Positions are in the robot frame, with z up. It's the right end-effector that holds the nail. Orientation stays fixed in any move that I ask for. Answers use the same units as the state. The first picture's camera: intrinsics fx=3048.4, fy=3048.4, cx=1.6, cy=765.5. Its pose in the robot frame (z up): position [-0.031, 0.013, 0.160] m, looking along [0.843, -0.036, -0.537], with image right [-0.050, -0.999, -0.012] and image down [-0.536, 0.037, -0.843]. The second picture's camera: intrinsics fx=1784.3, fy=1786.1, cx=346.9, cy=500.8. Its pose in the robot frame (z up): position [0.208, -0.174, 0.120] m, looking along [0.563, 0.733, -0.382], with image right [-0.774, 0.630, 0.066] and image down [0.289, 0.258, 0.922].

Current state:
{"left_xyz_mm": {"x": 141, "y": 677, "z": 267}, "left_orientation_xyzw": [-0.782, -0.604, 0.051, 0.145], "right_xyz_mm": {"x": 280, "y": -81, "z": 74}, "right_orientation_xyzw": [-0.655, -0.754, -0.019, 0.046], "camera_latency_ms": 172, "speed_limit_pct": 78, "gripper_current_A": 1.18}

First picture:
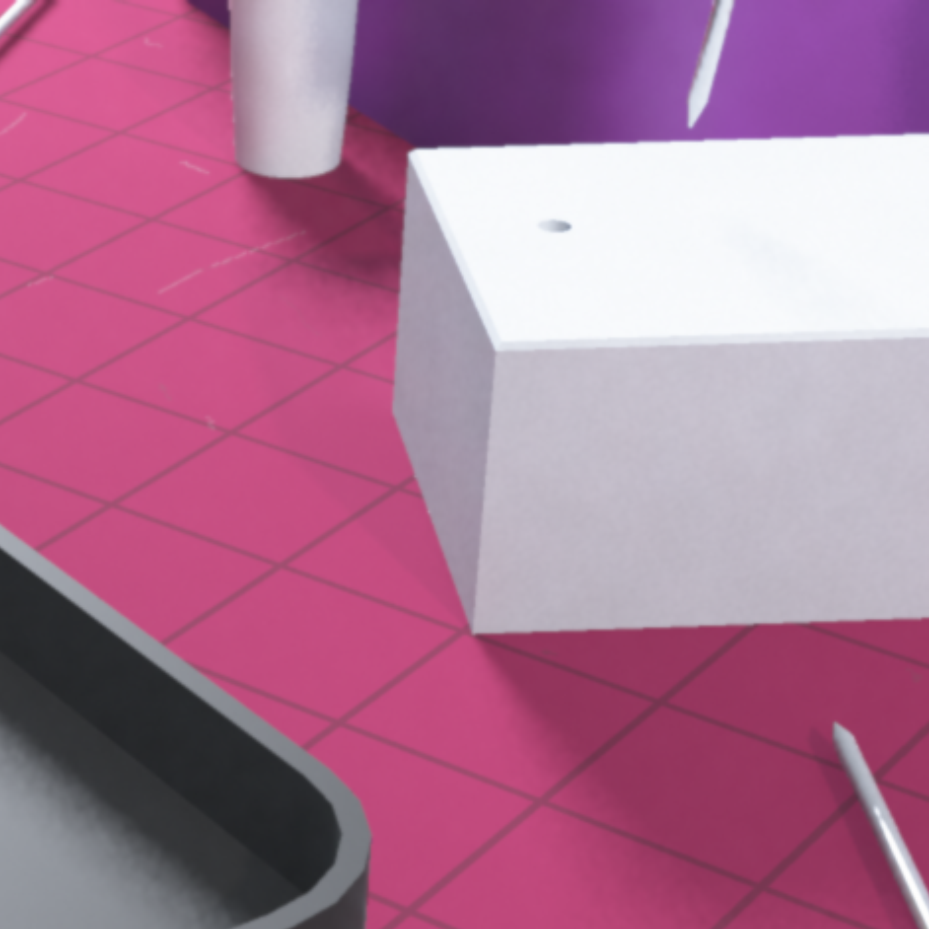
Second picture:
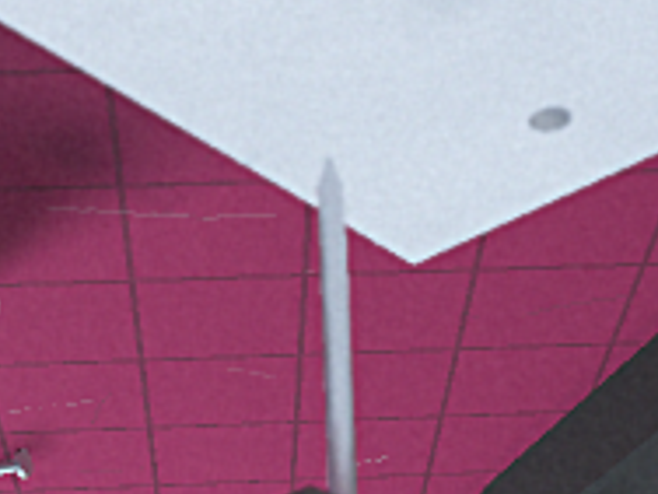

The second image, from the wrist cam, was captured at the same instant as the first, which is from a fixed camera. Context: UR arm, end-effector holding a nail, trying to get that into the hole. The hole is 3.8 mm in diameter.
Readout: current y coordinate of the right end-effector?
-81
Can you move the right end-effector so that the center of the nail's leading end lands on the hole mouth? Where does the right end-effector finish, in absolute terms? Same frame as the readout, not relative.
{"x": 269, "y": -64, "z": 68}
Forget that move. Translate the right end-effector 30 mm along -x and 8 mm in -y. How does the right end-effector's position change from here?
{"x": -30, "y": -8, "z": 0}
